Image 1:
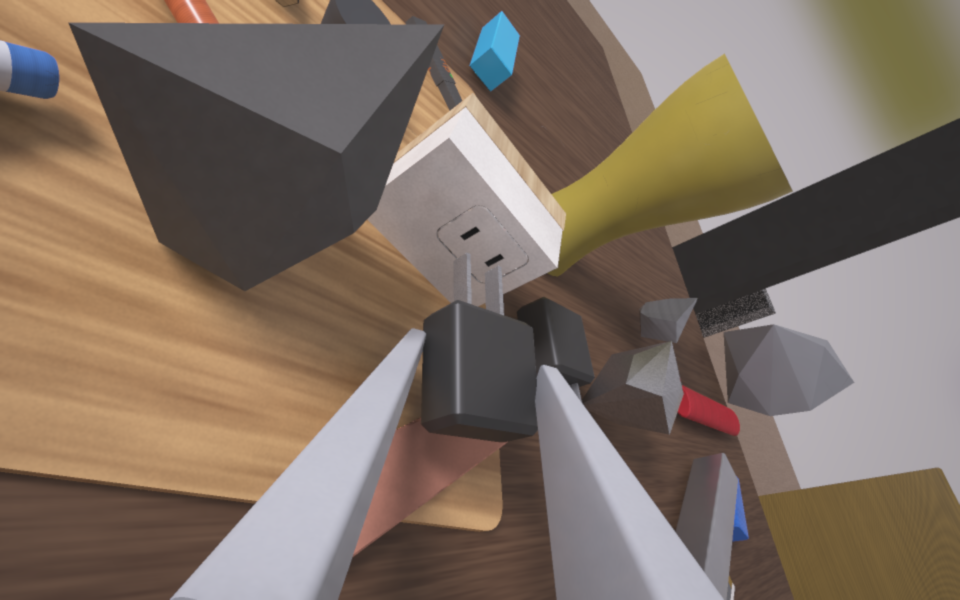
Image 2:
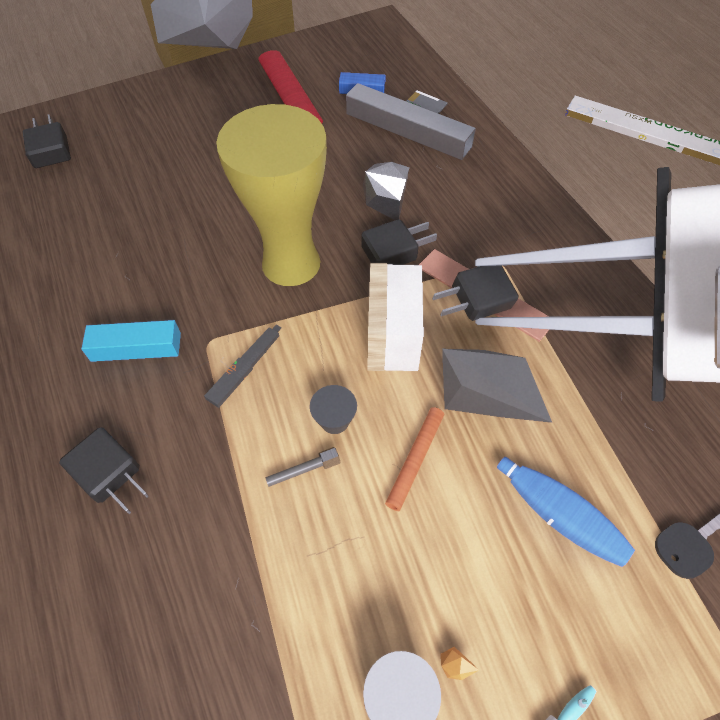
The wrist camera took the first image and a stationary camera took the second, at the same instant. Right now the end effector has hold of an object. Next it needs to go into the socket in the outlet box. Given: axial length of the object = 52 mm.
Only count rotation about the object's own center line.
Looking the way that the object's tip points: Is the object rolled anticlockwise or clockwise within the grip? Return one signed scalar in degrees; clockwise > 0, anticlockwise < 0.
31
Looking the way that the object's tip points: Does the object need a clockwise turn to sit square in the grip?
No
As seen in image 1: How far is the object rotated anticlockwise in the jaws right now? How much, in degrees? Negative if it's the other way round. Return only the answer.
-31
